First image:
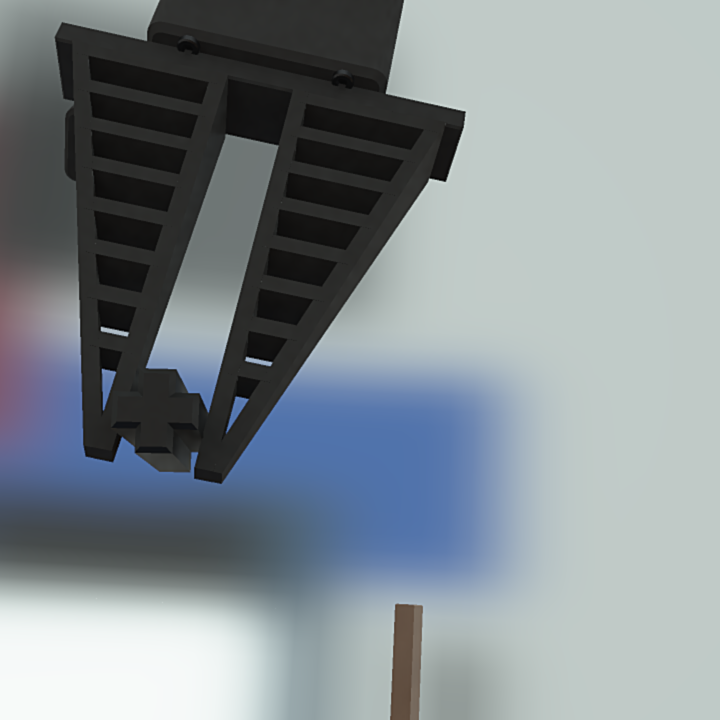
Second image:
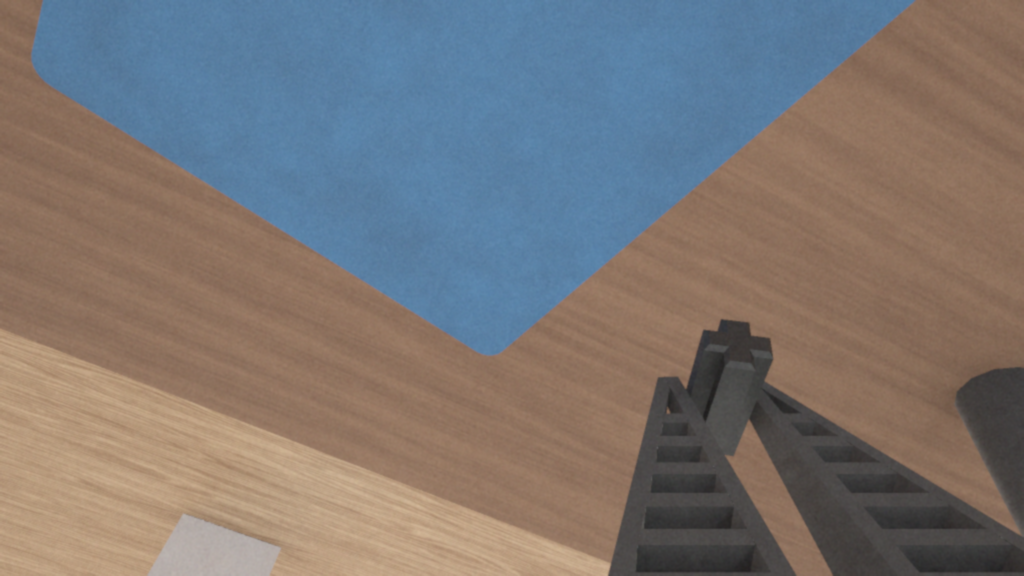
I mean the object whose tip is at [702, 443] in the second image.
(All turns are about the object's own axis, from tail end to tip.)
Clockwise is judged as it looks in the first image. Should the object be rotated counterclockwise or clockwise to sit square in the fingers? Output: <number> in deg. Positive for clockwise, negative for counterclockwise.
10
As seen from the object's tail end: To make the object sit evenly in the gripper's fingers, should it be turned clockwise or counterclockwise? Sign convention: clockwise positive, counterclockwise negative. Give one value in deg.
-10
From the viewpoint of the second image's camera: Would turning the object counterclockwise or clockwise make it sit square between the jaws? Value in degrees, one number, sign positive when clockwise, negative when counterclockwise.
-10
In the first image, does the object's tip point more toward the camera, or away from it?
toward
